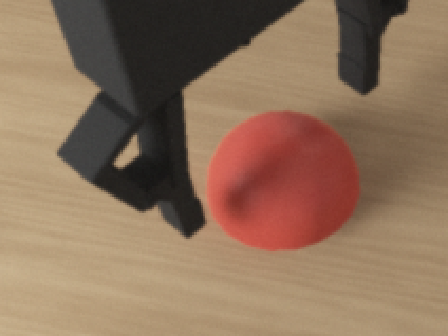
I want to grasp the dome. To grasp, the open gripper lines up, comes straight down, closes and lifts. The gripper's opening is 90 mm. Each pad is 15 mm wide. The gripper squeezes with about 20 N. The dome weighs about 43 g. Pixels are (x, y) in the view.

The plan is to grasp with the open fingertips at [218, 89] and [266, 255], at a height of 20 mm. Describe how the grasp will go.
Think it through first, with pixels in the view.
Way in: clear.
The fingers overlap it by 11 mm from their tips.
They meet a corner or a slope.
That's too steep for friction to hold.
Answer: It slips out of the fingers as they lift.
